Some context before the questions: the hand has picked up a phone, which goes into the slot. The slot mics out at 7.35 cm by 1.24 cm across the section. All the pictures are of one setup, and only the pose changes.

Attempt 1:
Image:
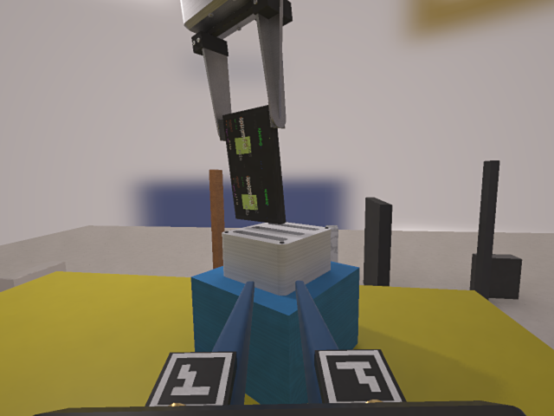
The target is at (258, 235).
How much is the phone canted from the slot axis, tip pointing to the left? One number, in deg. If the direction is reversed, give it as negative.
-5.0
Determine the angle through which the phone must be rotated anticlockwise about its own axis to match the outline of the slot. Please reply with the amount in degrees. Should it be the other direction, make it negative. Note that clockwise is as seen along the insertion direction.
-0.6
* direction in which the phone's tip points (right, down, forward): [0.09, 0.97, 0.21]

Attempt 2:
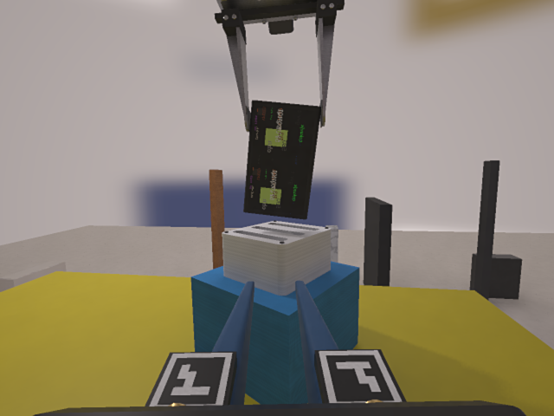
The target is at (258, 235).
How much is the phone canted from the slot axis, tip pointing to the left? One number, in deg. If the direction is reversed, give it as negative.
6.3
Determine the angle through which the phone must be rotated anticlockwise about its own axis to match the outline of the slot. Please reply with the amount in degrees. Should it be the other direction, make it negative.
-35.0
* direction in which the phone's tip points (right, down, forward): [-0.10, 0.97, 0.22]

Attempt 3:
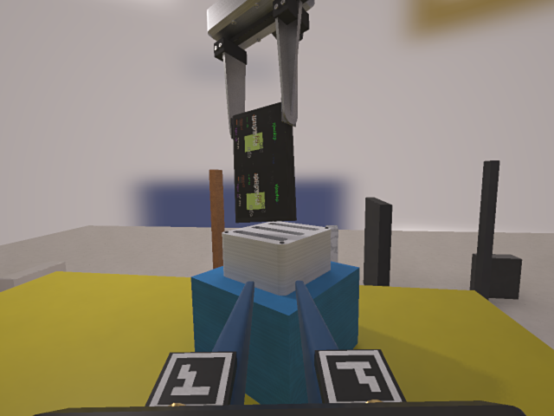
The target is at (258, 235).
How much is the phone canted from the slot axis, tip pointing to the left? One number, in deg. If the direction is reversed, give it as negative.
-0.8
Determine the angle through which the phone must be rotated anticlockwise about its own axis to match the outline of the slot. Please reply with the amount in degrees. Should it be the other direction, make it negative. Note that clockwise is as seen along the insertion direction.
-9.8
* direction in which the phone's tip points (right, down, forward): [0.04, 1.00, -0.06]
